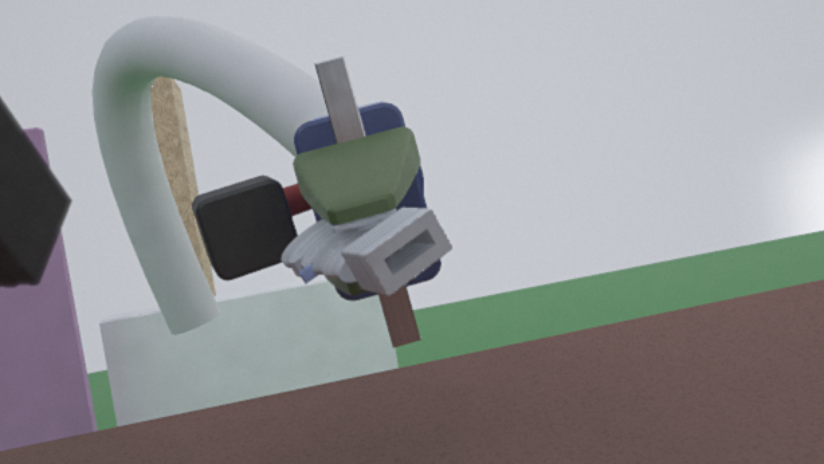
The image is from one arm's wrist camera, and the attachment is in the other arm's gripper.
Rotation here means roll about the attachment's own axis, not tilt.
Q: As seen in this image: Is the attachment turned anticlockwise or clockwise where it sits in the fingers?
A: anticlockwise

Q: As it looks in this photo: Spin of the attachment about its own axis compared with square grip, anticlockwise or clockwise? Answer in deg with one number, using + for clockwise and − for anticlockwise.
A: -16

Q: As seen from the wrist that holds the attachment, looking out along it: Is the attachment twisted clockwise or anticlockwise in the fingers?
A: clockwise

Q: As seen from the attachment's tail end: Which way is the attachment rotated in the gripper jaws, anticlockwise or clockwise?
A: clockwise
